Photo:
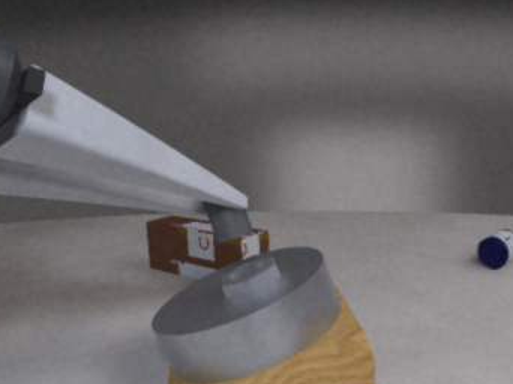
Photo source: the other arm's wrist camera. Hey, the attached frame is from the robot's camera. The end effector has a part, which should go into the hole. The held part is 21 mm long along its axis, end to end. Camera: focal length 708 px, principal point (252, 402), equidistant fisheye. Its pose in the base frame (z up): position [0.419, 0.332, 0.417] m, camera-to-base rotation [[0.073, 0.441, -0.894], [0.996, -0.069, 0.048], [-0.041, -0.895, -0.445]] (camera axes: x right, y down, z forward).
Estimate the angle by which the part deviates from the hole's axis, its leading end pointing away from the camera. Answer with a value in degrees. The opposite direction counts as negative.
-11.3

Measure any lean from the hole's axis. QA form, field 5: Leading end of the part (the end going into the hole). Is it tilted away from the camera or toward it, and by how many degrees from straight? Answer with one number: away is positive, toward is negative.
-11.3°

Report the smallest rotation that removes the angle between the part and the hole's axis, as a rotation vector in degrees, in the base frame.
[4, 11, 4]
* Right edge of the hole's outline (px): (265, 263)
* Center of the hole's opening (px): (247, 270)

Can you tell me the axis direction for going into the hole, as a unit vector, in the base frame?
[0.00, 0.34, -0.94]
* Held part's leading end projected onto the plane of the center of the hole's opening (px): (249, 269)
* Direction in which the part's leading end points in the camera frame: [0.32, 0.91, 0.25]
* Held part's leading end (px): (235, 237)
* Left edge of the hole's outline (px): (229, 278)

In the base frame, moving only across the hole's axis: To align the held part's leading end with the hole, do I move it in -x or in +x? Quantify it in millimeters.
Can't tell exactly from this view: somewhere between 2.0 mm -x and 8.0 mm +x. I'd look again from closer, or from another side.

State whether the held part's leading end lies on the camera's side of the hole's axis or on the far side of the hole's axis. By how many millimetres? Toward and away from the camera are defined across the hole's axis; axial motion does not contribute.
Hard to tell from this view: probably between 6.0 mm to the camera's side and 4.0 mm to the far side. A closer look or another angle would help.

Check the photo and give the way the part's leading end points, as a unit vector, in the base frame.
[0.20, 0.27, -0.94]
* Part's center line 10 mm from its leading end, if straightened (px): (226, 216)
